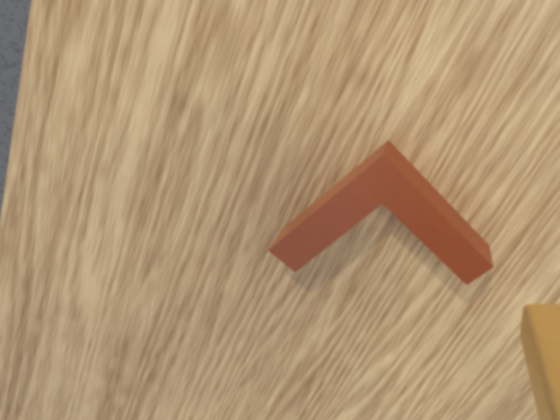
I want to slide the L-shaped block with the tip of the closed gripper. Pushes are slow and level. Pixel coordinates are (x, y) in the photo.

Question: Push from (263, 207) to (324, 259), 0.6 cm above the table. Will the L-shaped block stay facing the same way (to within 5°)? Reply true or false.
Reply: false
